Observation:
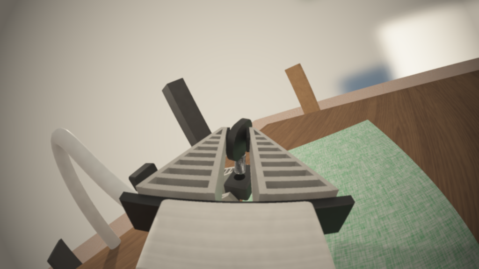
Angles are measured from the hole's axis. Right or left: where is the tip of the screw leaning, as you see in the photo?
left
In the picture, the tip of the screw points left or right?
left
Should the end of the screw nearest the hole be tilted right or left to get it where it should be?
right
